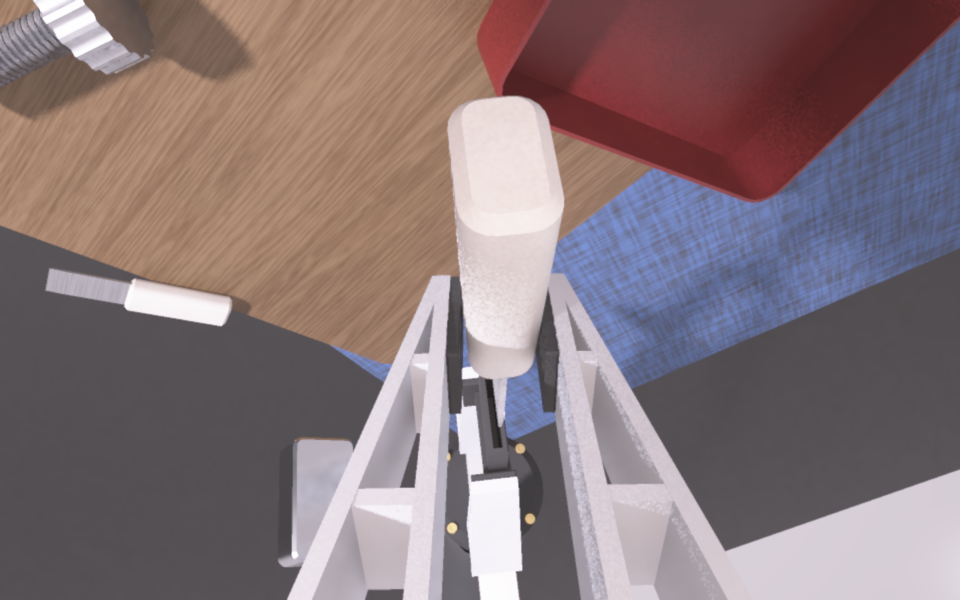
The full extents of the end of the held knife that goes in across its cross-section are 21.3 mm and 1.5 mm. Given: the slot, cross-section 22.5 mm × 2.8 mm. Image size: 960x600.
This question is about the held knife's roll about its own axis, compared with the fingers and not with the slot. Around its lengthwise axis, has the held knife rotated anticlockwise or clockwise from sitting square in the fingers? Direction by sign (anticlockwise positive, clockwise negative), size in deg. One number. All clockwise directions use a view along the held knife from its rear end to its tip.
+6
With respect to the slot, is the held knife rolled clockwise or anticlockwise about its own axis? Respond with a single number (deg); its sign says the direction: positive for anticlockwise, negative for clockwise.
0
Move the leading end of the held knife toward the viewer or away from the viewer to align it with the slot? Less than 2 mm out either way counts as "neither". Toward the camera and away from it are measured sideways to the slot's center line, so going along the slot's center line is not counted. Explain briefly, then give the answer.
Tip at (495, 390), slot at (493, 409)
Gap along the axis ≈ 7.3 mm
Pushed straight in, it lands at (495, 397)
Its miss has a component of 12.0 px away from the viewer
Scale that way ≈ 3.33 px/mm
Offset = 12.0 / 3.33 = 3.6 mm
=> toward
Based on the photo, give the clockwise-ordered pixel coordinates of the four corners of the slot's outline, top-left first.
(484, 373), (493, 372), (502, 447), (493, 448)
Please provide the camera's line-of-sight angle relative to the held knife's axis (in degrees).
17
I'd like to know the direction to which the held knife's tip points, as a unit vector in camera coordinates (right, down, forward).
[0.01, 0.42, 0.91]
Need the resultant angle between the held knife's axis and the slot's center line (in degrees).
0
